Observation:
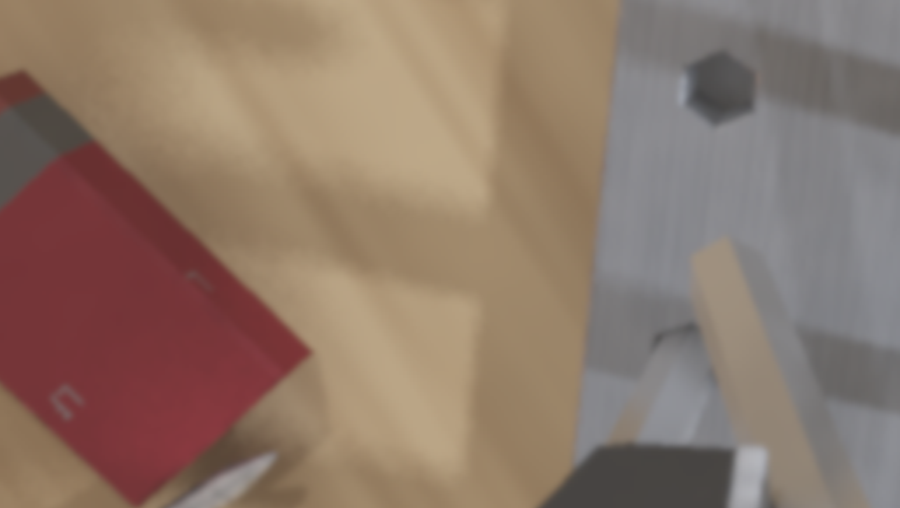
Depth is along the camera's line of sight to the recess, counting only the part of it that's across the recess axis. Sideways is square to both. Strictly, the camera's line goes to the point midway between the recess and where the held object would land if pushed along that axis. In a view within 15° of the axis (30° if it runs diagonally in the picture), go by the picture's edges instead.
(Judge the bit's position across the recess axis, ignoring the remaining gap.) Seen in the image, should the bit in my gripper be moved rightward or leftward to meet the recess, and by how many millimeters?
Leftward, 7.2 mm
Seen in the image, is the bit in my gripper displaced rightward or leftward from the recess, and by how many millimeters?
Rightward, 7.2 mm
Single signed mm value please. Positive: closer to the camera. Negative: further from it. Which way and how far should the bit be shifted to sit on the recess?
4.8
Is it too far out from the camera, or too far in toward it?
Too far out from the camera, 4.8 mm.
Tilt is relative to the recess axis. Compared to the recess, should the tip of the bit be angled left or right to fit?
Right.
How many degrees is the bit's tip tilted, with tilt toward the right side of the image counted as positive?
-20°
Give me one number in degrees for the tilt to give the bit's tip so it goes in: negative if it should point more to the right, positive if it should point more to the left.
-20°
